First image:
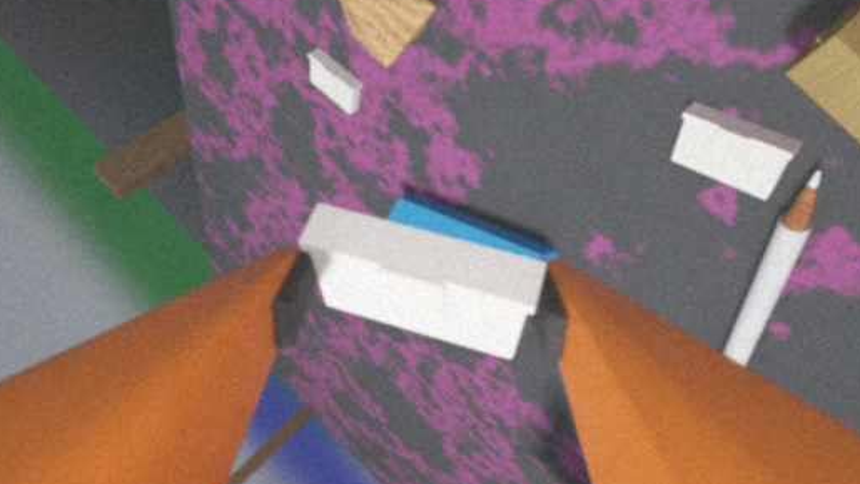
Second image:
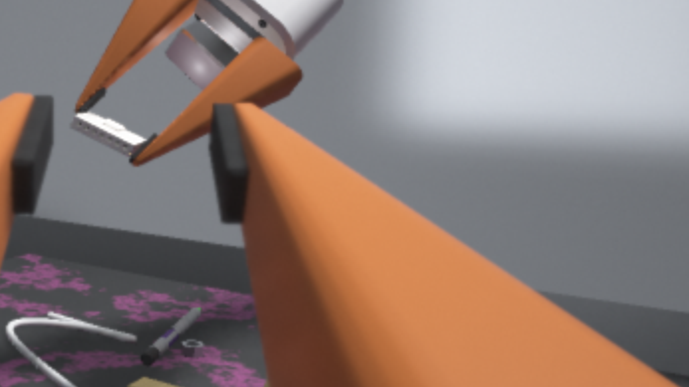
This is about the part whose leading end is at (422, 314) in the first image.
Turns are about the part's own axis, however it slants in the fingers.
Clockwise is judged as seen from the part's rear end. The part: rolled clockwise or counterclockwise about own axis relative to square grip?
clockwise

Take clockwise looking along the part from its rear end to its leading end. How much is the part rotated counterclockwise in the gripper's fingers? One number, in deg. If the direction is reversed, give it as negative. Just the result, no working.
-16

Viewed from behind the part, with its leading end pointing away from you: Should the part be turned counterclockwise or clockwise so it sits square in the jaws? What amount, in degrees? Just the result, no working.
counterclockwise, 16°
